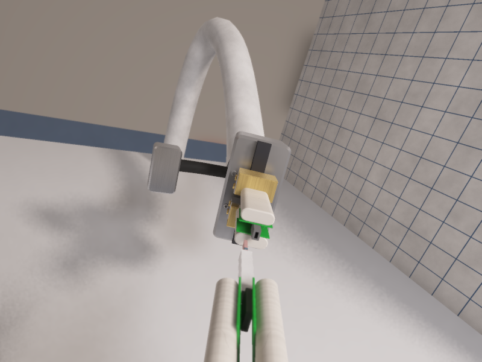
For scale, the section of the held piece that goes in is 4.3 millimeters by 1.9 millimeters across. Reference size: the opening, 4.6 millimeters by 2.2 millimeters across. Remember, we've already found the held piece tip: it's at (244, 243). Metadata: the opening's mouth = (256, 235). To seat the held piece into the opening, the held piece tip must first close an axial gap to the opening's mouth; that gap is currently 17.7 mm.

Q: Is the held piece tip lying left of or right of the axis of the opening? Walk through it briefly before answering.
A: Leading end at (244, 243), opening at (256, 235)
Gap along the axis ≈ 17.7 mm
Pushed straight in, it lands at (244, 230)
Its miss has a component of 11.5 px left
Scale that way ≈ 1.53 px/mm
Offset = 11.5 / 1.53 = 7.5 mm
Answer: Left
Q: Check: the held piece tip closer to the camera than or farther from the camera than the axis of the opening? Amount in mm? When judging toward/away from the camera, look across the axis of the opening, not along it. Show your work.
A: Leading end at (244, 243), opening at (256, 235)
Gap along the axis ≈ 17.7 mm
Pushed straight in, it lands at (244, 230)
Its miss has a component of 5.9 px closer to the camera
Scale that way ≈ 1.41 px/mm
Offset = 5.9 / 1.41 = 4.2 mm
Answer: Closer, 4.2 mm
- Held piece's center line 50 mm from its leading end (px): (246, 300)
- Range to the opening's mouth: 18.1 cm
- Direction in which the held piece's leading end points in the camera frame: [0.00, -0.25, 0.97]
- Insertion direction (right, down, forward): [0.00, -0.25, 0.97]
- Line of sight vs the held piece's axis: 27°
